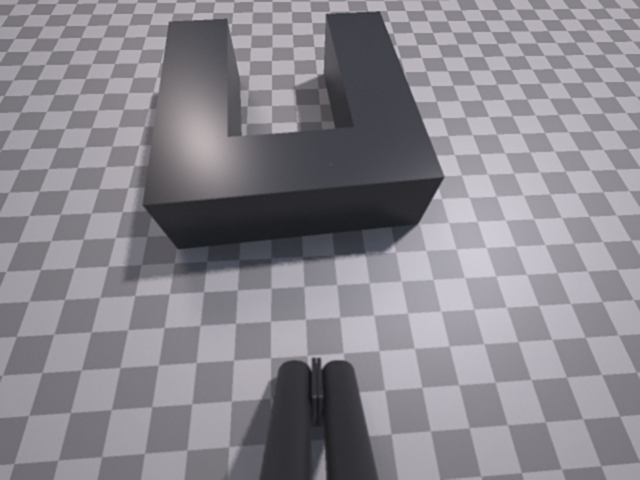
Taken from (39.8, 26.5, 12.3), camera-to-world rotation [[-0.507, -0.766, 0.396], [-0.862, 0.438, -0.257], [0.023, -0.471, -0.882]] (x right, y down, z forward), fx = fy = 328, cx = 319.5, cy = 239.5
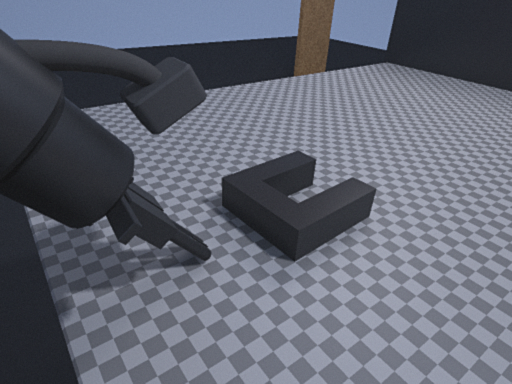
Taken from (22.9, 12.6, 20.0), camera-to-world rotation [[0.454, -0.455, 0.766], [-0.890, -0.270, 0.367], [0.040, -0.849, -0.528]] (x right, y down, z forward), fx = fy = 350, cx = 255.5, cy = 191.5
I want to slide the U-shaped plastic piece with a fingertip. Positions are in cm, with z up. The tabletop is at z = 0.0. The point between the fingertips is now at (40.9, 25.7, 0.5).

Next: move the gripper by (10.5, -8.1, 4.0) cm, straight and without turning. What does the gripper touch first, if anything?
The U-shaped plastic piece

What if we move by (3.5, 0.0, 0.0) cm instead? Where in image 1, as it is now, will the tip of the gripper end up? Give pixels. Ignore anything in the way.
(269, 284)
